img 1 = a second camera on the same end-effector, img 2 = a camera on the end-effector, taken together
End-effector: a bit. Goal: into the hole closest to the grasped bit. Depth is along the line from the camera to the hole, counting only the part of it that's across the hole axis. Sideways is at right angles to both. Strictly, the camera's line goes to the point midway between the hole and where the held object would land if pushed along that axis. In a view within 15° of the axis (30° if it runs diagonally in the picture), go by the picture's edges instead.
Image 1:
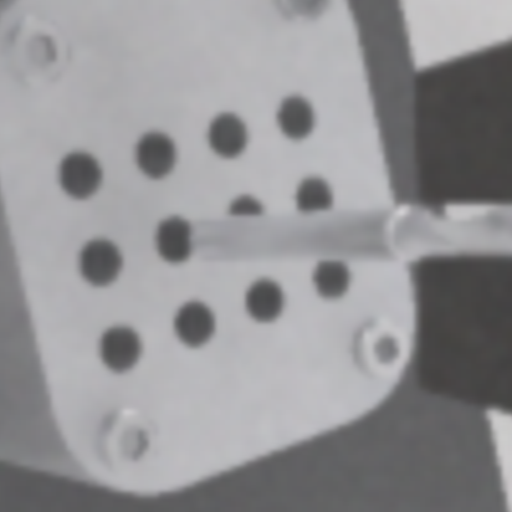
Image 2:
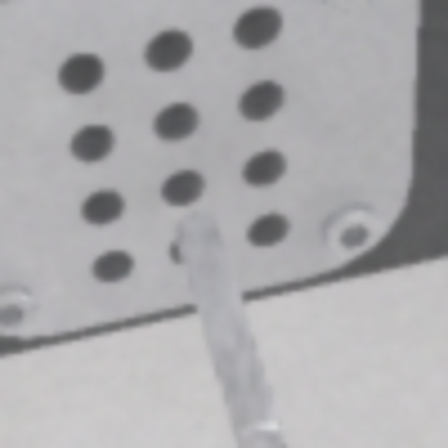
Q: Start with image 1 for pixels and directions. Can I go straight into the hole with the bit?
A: Yes. It's lined up and straight, so push it straight in.
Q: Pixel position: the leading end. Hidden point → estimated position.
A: [207, 239]
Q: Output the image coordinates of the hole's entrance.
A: [175, 239]
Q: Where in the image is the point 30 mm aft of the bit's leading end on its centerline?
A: [439, 233]
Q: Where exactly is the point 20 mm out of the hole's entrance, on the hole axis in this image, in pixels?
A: [309, 236]
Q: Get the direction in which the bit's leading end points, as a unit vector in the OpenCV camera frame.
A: [-0.51, 0.03, 0.86]
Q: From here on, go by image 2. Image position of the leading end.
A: [194, 224]
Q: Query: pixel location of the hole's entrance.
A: [183, 188]
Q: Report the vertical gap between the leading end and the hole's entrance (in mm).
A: 5.3 mm
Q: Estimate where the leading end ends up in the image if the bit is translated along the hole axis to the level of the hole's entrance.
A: [183, 188]
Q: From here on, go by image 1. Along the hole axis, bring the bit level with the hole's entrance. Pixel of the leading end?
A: [175, 239]
